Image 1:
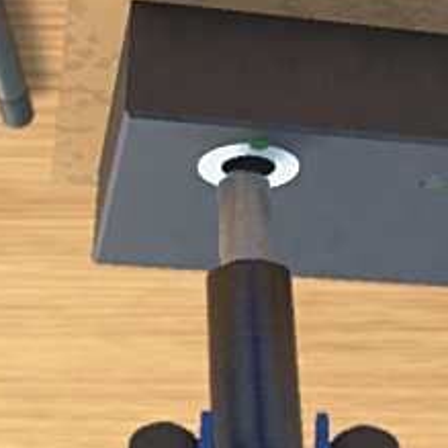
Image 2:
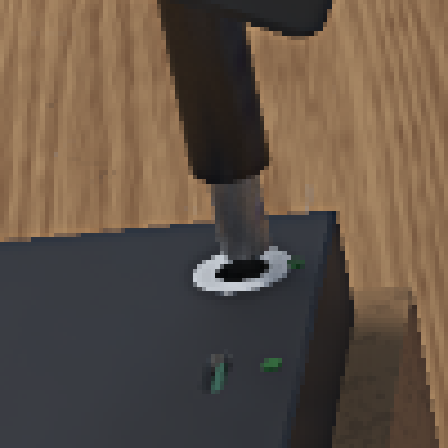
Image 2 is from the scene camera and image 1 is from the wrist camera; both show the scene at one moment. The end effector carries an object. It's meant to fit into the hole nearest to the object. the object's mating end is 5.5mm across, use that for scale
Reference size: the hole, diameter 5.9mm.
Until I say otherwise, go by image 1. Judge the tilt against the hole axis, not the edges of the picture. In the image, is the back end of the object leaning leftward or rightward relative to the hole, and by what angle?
Rightward, 2°
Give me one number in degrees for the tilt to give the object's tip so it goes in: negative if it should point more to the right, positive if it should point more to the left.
-2°
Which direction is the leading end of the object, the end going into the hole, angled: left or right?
left
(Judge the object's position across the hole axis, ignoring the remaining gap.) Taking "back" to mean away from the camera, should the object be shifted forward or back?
back
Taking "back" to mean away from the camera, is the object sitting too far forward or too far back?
too far forward
